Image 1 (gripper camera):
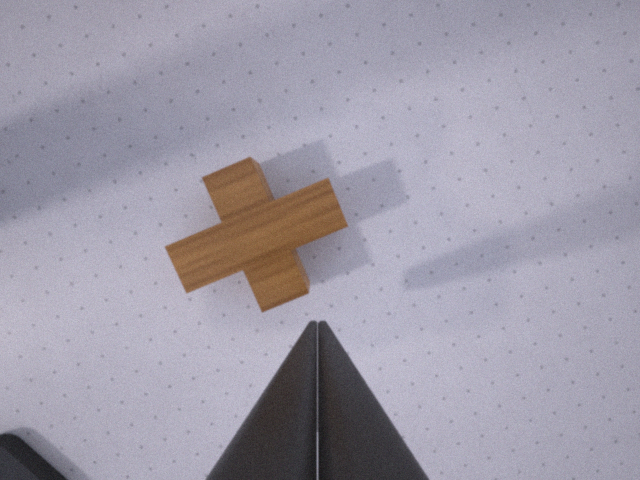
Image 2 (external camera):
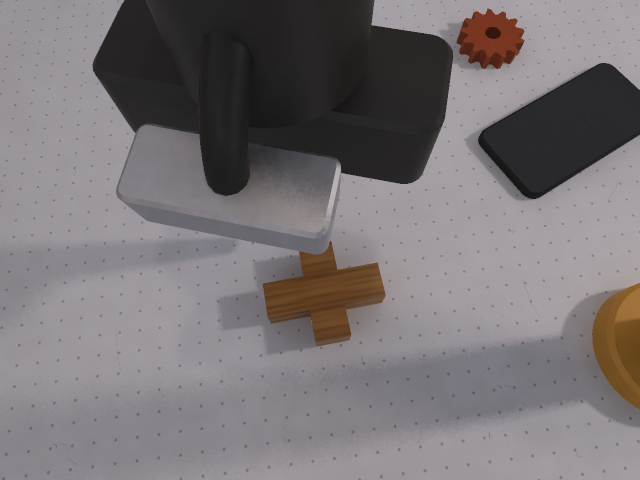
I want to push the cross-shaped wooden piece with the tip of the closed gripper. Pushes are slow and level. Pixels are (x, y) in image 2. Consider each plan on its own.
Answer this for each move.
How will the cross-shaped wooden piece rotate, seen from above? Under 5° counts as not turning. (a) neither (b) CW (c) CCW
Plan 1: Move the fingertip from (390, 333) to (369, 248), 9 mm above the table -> c
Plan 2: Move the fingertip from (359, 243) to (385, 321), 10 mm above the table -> b
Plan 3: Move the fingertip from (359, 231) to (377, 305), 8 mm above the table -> b
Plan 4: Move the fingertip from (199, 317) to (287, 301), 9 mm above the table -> a
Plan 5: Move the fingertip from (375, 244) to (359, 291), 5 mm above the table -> b
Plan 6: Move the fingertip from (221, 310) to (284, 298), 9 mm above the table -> a
